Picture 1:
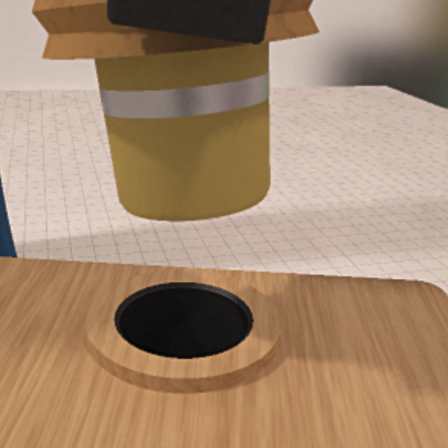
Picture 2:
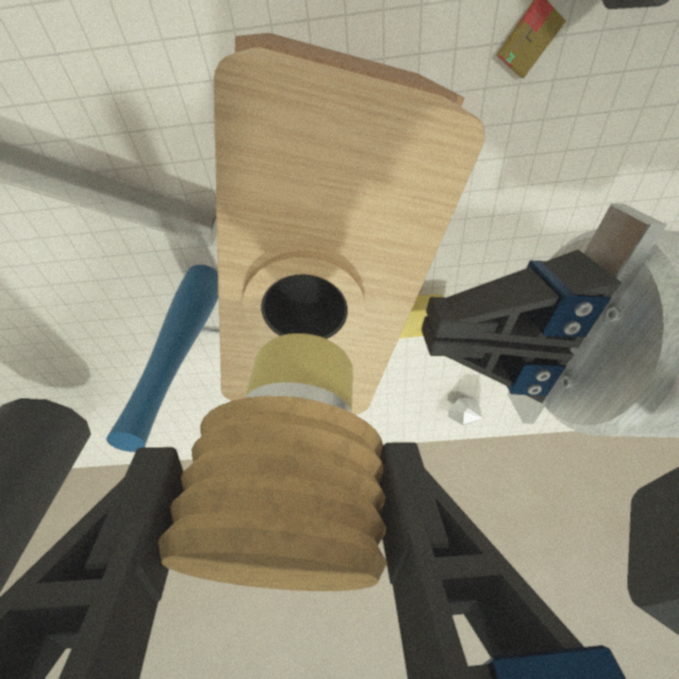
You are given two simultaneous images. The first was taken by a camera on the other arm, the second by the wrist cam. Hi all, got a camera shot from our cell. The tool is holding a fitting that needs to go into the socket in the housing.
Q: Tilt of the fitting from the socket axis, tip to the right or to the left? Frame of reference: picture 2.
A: Right
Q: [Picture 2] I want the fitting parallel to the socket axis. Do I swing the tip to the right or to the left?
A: Left
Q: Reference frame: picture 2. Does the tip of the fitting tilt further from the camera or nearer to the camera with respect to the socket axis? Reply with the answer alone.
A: Nearer
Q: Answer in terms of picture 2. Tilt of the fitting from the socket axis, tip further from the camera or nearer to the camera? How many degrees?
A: 6.4 degrees nearer
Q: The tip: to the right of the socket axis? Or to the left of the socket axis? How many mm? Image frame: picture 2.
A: 1.3 mm right
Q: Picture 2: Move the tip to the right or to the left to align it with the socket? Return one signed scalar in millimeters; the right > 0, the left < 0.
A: -1.3
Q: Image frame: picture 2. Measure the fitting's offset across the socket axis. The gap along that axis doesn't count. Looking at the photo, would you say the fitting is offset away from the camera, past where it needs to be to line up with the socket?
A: No
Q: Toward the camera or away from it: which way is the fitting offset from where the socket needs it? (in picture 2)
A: Toward
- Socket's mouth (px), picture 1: x=184, y=316
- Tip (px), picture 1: x=194, y=196
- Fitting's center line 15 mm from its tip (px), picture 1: x=186, y=107
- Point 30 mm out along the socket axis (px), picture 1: x=185, y=178
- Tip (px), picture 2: x=305, y=365
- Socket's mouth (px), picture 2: x=304, y=311
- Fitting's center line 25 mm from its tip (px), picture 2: x=292, y=447
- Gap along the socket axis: 27.2 mm
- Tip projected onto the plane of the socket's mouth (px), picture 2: x=309, y=308
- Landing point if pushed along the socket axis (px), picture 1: x=192, y=319
